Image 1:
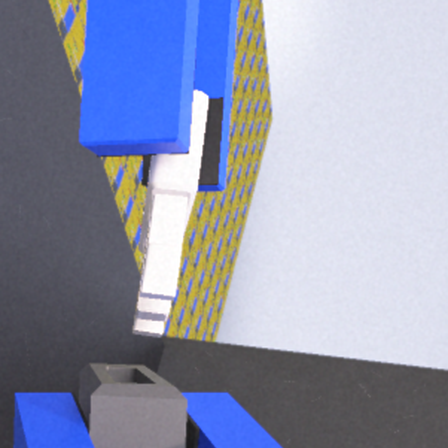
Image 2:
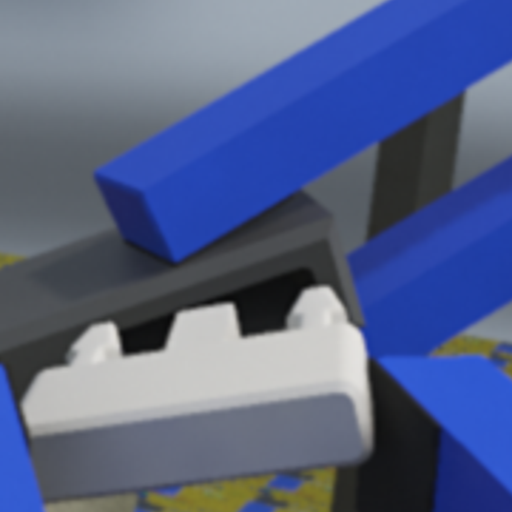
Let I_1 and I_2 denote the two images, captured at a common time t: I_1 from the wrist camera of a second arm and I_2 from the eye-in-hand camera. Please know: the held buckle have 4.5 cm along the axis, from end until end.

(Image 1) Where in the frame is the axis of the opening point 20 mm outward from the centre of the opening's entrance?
x=130, y=285
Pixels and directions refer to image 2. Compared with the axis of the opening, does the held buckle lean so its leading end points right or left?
right
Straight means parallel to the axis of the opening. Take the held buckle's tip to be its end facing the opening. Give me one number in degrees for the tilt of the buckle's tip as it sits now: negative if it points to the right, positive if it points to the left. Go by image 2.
-18°
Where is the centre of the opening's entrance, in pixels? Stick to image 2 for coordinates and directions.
x=193, y=332
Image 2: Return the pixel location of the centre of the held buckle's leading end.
x=210, y=330
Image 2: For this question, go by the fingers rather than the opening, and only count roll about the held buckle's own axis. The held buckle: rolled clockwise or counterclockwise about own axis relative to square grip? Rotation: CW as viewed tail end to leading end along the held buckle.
counterclockwise
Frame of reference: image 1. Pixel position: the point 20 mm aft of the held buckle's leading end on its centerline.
x=163, y=233
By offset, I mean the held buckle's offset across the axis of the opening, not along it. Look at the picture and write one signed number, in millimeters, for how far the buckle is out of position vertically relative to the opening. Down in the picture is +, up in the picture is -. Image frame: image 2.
-4.8 mm
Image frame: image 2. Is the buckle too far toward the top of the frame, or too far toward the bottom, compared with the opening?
Too far toward the top
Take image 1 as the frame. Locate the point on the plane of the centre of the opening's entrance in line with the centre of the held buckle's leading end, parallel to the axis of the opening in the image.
x=148, y=375
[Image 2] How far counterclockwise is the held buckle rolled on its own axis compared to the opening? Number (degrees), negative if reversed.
-5
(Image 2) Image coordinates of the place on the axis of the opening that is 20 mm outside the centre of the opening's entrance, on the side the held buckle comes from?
x=225, y=380
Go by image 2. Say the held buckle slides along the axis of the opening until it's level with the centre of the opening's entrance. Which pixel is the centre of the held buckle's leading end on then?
x=189, y=301
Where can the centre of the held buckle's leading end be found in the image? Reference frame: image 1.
x=151, y=316
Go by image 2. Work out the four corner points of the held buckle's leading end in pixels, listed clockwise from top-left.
x=88, y=327, x=329, y=286, x=339, y=334, x=99, y=372
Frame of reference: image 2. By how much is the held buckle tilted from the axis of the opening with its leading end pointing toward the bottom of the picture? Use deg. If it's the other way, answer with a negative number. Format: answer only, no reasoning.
+1
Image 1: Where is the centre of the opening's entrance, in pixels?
x=126, y=374
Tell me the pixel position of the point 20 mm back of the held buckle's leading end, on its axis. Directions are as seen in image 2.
x=198, y=377
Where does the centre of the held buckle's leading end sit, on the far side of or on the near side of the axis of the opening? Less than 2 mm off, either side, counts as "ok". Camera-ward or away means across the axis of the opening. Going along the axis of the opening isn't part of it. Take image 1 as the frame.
ok
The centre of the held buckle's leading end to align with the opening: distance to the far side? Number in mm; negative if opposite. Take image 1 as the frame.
+0.4
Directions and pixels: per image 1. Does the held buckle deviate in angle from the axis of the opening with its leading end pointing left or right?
left
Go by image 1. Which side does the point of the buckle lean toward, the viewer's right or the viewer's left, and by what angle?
The viewer's left, 5°
